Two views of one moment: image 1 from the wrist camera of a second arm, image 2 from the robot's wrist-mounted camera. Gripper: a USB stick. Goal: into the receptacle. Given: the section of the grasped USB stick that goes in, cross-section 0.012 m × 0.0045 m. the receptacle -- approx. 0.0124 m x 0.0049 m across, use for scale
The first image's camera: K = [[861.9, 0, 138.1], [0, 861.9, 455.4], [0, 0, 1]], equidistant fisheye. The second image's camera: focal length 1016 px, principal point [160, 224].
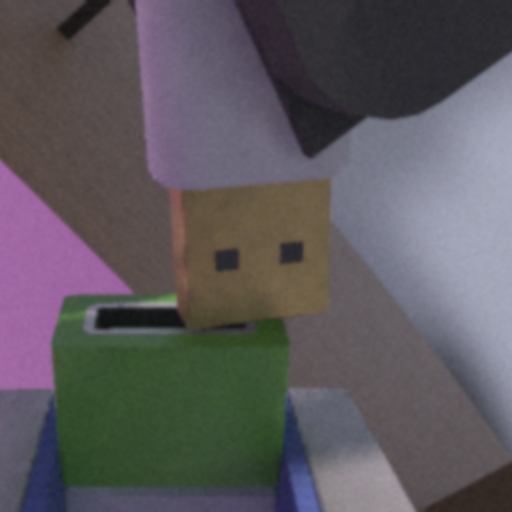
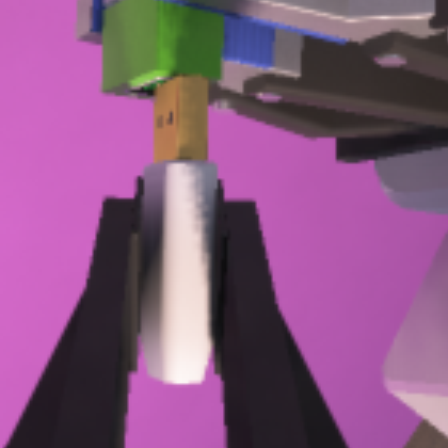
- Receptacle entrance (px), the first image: [170, 318]
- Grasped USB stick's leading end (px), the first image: [252, 311]
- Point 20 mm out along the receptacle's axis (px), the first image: [168, 75]
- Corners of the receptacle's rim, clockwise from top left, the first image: [97, 307], [242, 307], [247, 330], [93, 330]
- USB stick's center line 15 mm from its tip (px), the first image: [248, 134]
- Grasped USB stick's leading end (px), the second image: [181, 81]
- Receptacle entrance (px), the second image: [159, 86]
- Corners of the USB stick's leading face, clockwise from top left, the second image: [154, 86], [179, 74], [209, 76], [182, 88]
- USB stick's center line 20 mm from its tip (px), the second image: [178, 219]
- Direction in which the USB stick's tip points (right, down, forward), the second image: [0.02, -1.00, 0.02]
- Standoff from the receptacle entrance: 0.5 mm
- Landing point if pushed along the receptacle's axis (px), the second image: [181, 78]
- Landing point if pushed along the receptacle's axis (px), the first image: [252, 317]
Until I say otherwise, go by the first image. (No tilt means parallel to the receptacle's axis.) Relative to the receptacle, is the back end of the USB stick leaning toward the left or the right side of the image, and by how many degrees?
Toward the left side, 3 degrees
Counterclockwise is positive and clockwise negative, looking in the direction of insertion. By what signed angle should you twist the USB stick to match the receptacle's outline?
-12°
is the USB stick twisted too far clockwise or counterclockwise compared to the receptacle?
counterclockwise
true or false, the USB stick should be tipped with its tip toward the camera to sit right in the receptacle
true
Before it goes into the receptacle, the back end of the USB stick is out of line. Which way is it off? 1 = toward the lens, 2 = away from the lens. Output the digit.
1
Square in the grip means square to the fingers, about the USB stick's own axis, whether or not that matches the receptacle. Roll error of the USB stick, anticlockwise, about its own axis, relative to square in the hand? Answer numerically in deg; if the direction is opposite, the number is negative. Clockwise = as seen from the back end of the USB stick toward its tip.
-18
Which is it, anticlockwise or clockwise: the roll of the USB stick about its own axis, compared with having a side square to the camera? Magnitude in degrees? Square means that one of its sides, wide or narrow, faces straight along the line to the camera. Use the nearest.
16° anticlockwise
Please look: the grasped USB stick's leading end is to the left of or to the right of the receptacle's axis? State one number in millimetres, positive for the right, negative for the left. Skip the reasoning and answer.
6.8
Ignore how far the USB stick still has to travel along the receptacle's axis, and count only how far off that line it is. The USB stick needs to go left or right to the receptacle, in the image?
Left
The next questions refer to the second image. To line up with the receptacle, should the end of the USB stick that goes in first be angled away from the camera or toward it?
away
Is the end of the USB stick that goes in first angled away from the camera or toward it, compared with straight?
toward
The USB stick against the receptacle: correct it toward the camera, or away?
away
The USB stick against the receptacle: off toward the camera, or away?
toward the camera
